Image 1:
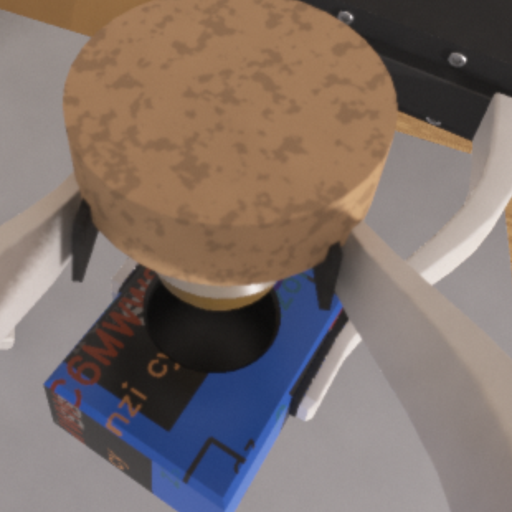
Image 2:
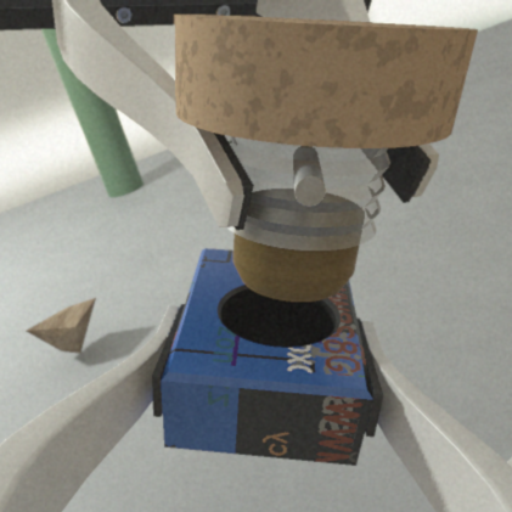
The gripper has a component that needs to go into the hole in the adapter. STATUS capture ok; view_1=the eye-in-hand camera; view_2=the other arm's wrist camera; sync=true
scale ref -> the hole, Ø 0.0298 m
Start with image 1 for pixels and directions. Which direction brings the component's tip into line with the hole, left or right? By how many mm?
0 mm
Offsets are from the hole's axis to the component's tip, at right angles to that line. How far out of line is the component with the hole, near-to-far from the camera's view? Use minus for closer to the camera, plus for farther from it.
+5 mm
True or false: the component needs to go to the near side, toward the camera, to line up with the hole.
True
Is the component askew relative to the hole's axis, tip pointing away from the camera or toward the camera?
away
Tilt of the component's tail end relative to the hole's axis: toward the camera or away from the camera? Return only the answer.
toward
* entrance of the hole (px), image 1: (211, 308)
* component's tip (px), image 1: (217, 261)
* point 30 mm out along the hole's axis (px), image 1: (220, 230)
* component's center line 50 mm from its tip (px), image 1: (227, 100)
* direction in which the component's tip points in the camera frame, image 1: [0.02, 0.64, 0.77]
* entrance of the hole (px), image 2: (278, 311)
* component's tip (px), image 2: (291, 277)
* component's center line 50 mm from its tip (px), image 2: (319, 37)
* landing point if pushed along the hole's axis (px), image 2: (286, 320)
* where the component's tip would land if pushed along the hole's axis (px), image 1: (213, 291)
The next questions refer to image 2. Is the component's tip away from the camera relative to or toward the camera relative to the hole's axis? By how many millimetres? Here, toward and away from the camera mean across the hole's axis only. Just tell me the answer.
toward, 4 mm
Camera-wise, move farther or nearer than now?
Farther
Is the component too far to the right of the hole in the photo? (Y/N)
Y
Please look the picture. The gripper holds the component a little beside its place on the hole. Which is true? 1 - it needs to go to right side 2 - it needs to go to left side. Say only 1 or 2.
2
